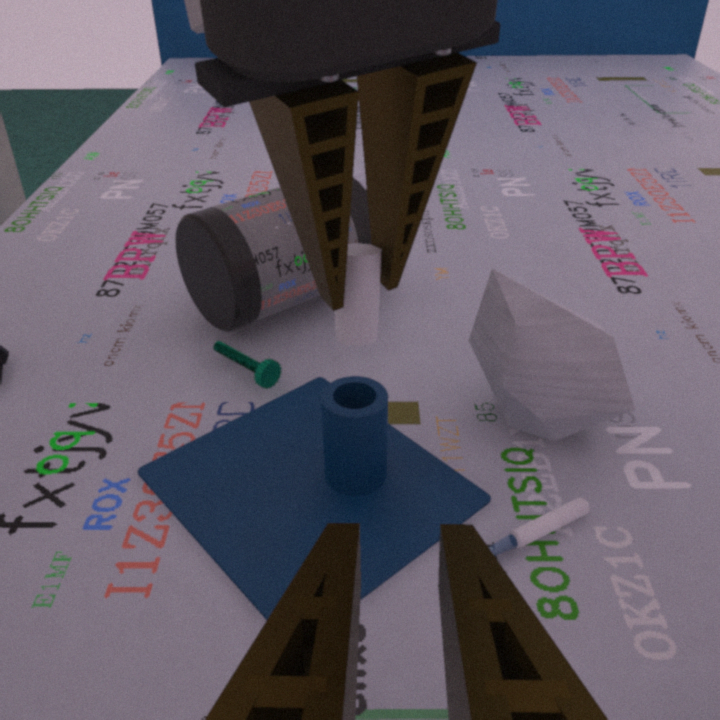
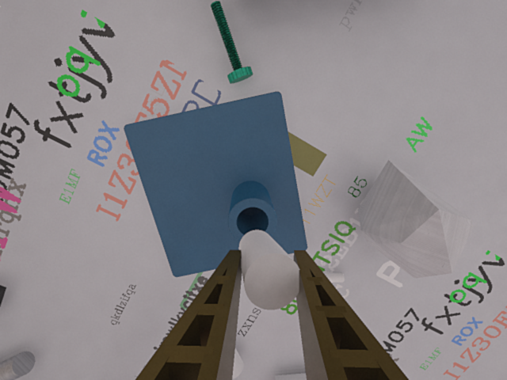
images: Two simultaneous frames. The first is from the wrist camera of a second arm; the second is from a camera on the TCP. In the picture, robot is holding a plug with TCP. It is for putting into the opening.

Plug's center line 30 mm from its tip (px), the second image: [271, 278]
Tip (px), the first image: [356, 338]
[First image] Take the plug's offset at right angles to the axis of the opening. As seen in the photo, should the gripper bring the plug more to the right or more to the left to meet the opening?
It should bring it more to the left.
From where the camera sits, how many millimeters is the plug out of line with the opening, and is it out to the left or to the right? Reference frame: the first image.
1.0 mm, to the right
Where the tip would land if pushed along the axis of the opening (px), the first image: [357, 395]
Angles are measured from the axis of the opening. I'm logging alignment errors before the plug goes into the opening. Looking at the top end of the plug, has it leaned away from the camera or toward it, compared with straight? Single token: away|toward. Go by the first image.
away
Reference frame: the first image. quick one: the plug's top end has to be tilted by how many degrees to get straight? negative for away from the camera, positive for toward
+12°
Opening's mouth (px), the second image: [252, 222]
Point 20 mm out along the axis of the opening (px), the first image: [354, 351]
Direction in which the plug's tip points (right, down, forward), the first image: [0.00, 0.92, 0.39]
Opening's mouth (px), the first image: [354, 395]
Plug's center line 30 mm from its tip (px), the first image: [356, 256]
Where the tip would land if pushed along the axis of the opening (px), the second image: [254, 223]
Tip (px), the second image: [256, 247]
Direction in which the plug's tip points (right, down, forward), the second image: [-0.14, -0.08, 0.99]
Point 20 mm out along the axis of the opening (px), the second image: [254, 239]
